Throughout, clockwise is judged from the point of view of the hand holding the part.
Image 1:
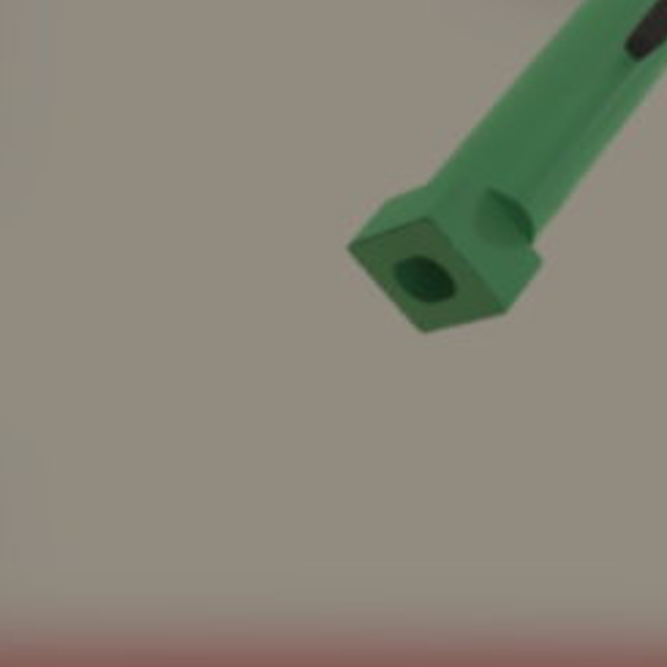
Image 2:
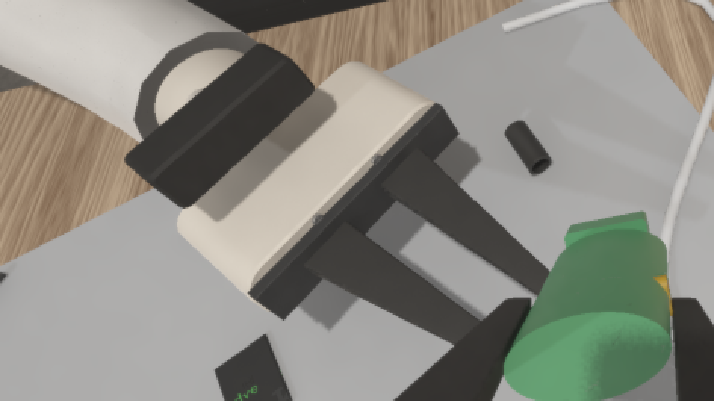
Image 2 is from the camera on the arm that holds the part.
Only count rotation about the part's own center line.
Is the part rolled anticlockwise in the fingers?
Yes
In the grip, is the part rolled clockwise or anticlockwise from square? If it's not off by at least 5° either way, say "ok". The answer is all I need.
Anticlockwise
